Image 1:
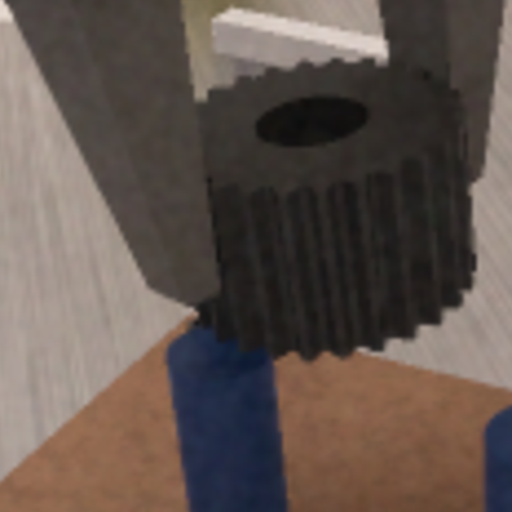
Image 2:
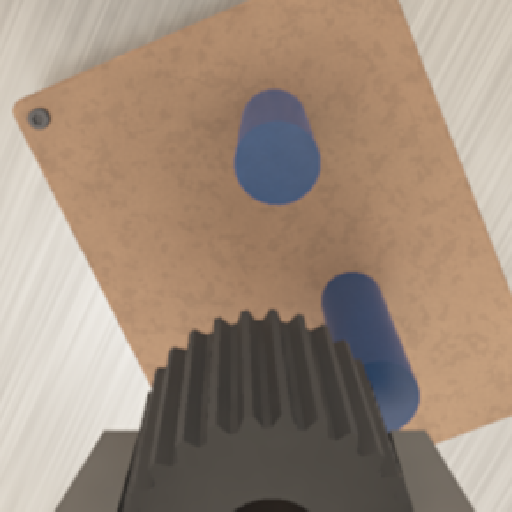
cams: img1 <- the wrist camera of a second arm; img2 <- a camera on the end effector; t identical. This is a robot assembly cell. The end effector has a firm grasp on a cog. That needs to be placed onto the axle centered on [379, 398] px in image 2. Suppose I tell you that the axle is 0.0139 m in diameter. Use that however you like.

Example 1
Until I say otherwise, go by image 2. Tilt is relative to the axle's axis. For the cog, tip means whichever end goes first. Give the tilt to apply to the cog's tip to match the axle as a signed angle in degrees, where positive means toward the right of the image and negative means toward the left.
+3°
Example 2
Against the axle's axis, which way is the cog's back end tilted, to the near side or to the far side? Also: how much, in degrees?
2 degrees to the far side
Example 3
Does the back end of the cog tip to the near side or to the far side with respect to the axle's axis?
far side
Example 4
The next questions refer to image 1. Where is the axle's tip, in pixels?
[219, 351]
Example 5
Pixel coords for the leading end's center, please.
[333, 280]
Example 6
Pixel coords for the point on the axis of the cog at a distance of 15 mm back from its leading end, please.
[319, 180]
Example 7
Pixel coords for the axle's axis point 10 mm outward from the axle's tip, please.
[210, 283]
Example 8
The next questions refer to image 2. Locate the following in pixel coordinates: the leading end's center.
[260, 413]
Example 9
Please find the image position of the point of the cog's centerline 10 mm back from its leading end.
[263, 461]
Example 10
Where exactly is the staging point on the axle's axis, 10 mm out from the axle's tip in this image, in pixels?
[392, 442]
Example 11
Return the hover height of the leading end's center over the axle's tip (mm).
1.3
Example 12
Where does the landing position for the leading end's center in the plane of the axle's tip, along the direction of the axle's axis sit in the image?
[260, 408]
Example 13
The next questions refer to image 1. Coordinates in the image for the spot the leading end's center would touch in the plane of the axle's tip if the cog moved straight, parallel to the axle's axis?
[334, 289]
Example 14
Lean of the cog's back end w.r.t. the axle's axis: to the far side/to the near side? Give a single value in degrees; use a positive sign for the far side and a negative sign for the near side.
0
